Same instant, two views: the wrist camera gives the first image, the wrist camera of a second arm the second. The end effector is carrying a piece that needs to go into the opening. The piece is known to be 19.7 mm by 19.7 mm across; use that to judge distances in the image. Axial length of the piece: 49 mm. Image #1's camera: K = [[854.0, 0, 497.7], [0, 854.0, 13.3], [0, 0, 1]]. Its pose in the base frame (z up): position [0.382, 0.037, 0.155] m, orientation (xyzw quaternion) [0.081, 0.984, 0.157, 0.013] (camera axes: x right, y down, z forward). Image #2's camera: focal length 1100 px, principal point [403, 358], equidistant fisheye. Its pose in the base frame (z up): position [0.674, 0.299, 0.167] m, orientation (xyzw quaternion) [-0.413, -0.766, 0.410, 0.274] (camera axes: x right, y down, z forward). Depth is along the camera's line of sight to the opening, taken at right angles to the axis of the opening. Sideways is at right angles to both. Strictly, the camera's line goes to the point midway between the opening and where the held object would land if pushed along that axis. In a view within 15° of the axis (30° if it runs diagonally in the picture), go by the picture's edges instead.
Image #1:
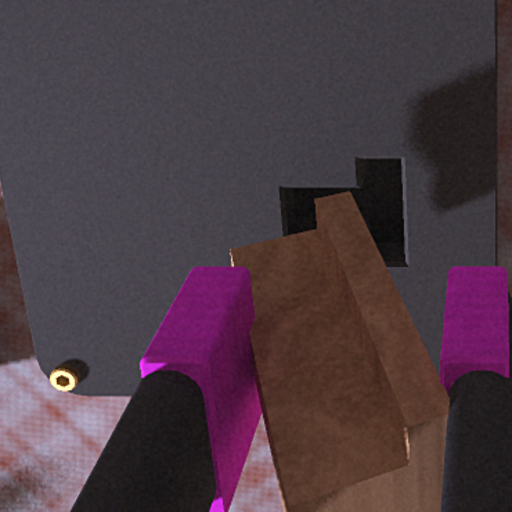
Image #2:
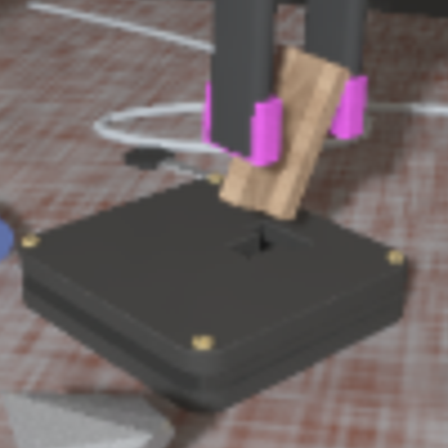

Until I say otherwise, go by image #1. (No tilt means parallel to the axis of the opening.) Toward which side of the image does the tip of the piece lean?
Left
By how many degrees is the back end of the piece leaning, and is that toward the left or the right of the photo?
23°, toward the right.
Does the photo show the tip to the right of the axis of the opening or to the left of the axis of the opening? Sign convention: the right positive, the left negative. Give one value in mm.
-6
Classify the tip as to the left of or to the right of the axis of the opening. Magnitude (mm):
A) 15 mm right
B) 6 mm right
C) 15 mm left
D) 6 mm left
D
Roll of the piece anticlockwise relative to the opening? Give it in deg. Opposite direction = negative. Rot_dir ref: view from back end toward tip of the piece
0
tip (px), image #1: [294, 254]
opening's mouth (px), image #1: [344, 213]
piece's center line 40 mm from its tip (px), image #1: [357, 442]
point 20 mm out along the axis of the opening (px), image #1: [322, 280]
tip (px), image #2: [249, 204]
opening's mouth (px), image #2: [263, 240]
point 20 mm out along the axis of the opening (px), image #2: [264, 181]
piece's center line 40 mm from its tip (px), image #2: [297, 82]
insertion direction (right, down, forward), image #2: [-0.08, 0.85, 0.51]
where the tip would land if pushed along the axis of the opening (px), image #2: [248, 245]
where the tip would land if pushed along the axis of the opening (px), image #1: [311, 210]
